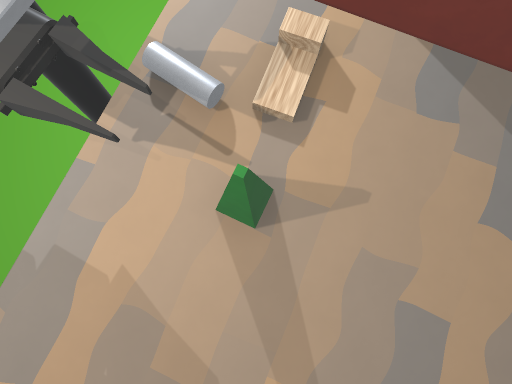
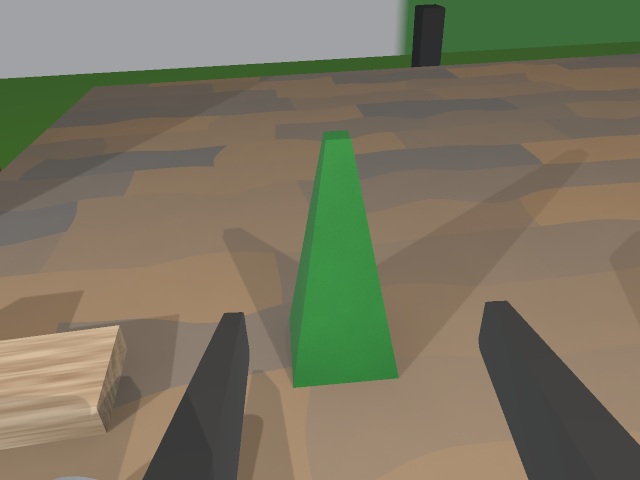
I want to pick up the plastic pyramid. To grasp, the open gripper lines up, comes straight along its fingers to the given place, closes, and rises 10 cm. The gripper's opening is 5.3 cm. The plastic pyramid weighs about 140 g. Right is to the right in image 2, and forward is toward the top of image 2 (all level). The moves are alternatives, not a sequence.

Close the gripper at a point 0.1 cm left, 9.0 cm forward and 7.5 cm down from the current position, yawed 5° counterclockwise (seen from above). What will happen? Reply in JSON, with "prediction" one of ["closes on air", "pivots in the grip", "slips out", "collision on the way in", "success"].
{"prediction": "closes on air"}

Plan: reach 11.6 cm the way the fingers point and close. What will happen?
It's held firmly, and lifts cleanly.

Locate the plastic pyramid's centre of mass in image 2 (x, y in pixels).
(339, 292)

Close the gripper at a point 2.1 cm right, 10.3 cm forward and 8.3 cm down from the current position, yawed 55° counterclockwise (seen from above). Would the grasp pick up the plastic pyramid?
No.

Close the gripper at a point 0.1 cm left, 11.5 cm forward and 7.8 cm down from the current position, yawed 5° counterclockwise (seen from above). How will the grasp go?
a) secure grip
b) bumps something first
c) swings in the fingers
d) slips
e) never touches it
a

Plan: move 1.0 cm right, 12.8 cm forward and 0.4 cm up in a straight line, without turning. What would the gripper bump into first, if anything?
Nothing

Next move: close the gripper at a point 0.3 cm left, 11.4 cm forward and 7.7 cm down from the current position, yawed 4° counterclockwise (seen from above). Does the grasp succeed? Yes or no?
Yes

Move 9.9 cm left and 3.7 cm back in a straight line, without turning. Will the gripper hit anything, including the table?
No

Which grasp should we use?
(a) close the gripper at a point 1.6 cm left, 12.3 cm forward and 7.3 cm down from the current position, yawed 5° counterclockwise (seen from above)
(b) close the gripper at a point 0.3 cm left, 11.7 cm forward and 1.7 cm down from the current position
(b)

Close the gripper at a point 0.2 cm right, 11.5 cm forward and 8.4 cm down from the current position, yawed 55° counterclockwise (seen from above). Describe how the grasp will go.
A finger hits the plastic pyramid on the way in.

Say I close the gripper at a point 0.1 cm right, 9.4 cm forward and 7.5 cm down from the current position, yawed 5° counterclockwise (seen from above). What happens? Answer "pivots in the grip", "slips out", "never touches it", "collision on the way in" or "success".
never touches it

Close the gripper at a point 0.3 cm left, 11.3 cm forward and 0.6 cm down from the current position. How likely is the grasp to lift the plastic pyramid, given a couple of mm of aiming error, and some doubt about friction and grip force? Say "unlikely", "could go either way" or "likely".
could go either way
